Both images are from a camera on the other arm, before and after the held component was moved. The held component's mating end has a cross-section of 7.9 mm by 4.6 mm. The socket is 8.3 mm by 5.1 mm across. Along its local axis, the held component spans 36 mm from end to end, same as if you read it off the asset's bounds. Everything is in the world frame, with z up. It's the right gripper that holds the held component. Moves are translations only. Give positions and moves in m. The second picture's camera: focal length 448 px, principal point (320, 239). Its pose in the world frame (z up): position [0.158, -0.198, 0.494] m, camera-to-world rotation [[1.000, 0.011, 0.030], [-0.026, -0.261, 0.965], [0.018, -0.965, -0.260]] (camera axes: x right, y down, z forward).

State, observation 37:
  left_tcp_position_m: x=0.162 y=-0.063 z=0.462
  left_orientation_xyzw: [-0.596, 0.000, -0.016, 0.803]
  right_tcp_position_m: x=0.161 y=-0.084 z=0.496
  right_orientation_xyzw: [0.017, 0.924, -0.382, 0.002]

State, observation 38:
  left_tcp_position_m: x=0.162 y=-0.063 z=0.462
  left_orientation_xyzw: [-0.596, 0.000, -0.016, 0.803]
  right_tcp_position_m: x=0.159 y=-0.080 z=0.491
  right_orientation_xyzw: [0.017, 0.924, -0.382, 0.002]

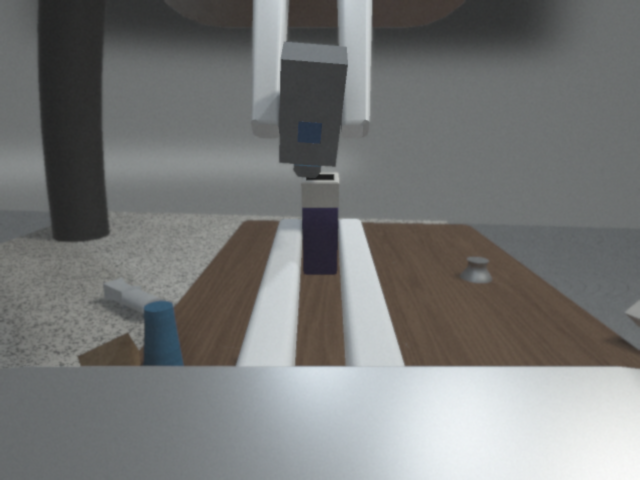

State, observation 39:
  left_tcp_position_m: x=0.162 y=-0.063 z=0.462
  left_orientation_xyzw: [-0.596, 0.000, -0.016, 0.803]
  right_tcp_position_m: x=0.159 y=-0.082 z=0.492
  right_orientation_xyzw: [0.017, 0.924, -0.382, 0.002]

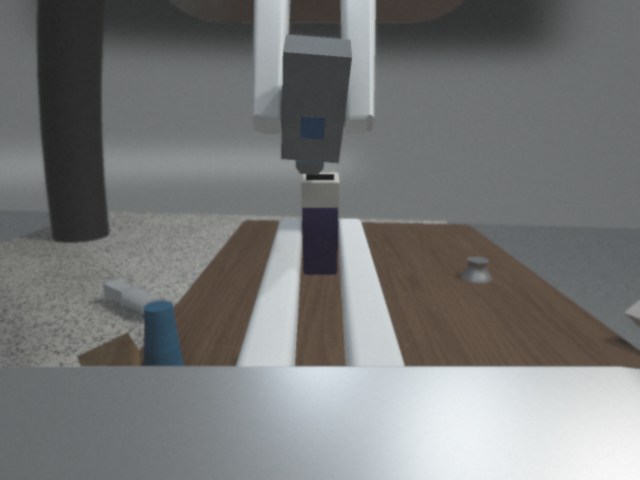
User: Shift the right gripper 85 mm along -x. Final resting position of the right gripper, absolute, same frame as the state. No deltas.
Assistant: x=0.074 y=-0.082 z=0.492
